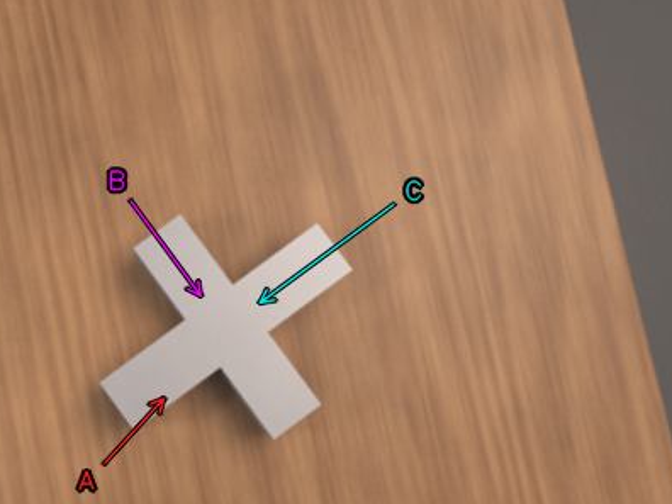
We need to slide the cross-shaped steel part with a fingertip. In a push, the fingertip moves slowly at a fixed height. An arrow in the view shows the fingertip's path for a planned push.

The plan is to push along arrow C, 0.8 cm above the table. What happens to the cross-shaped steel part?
It slides along with almost no turn.
